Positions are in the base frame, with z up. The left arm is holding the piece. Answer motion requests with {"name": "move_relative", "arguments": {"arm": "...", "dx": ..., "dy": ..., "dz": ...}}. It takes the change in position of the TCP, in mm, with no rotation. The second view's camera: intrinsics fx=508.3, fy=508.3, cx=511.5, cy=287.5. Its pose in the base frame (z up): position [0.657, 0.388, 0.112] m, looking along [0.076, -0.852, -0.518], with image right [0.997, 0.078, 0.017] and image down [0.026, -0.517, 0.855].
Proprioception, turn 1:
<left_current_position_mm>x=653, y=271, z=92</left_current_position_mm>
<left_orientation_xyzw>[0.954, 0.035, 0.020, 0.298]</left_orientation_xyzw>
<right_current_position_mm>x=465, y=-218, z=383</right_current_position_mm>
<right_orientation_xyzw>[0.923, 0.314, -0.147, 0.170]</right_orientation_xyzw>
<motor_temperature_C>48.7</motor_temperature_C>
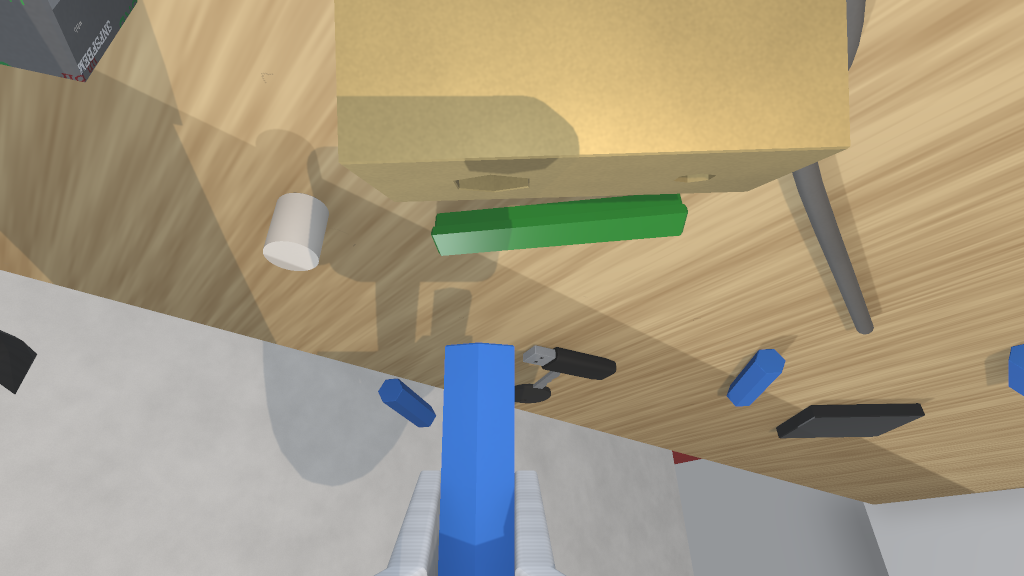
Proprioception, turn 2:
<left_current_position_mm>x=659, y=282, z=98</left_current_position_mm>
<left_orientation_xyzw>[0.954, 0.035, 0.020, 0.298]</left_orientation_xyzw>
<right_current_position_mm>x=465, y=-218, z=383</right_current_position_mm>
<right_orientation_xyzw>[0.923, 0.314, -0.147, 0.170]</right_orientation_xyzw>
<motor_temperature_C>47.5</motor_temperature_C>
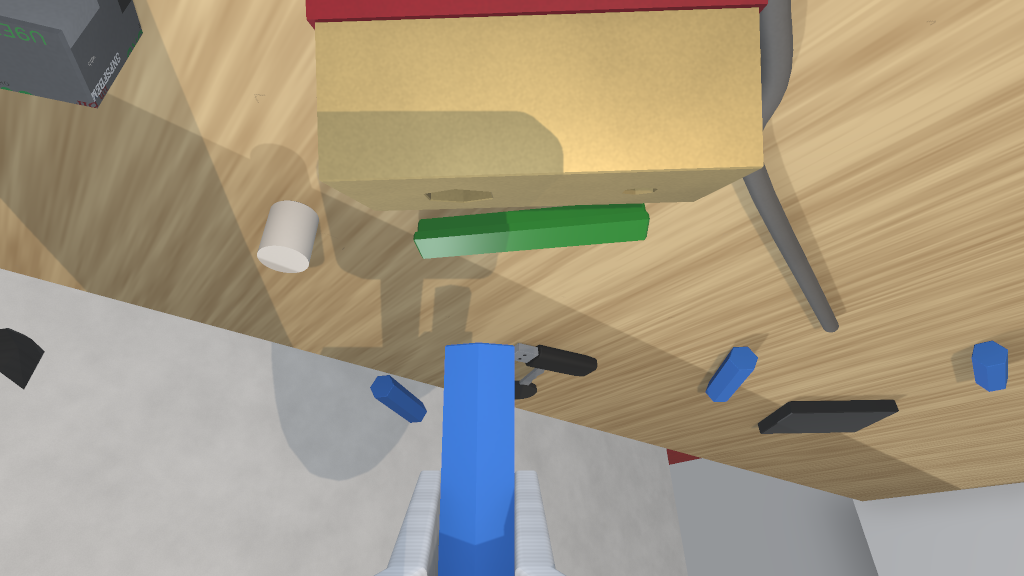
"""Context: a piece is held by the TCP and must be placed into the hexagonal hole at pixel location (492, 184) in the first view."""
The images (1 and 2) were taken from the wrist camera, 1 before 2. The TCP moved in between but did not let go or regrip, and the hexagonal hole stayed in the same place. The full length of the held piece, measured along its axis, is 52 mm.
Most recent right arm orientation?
[0.923, 0.314, -0.147, 0.170]
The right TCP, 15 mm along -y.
{"name": "move_relative", "arguments": {"arm": "right", "dx": 0, "dy": -15, "dz": 0}}
